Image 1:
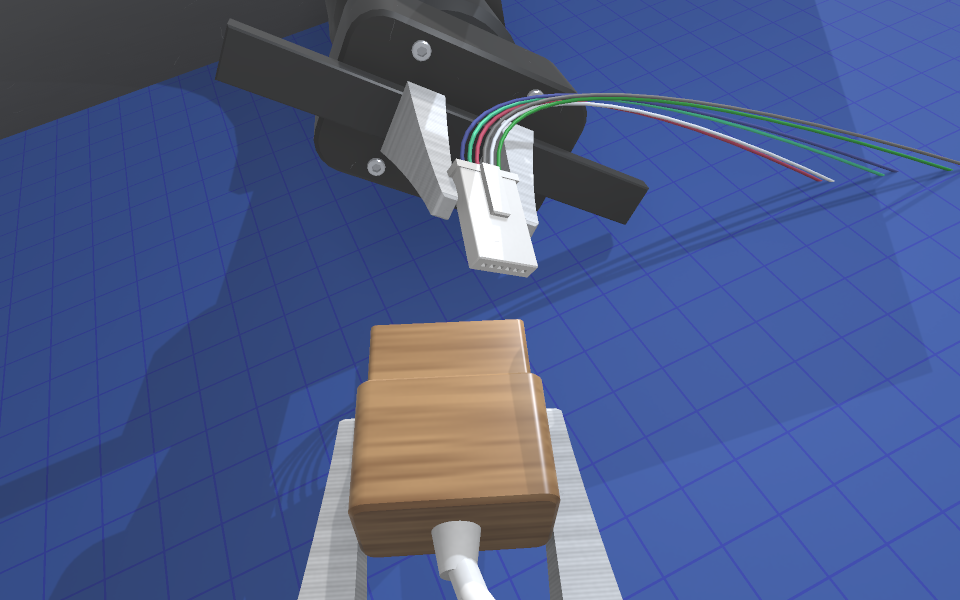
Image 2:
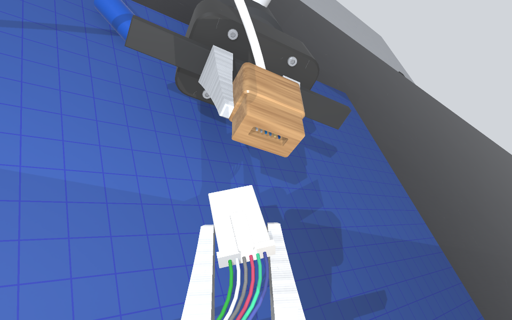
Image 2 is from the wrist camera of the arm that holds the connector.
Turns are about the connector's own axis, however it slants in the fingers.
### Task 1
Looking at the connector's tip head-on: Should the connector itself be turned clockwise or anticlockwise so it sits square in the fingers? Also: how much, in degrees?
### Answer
anticlockwise, 3°
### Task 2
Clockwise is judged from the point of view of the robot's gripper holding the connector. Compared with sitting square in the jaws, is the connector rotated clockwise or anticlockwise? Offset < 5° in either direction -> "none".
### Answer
none
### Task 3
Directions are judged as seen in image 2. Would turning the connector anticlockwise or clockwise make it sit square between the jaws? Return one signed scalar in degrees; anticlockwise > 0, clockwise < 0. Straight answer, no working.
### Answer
-3
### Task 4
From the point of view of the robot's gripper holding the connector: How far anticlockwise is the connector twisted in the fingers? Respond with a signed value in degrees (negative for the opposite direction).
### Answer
+3
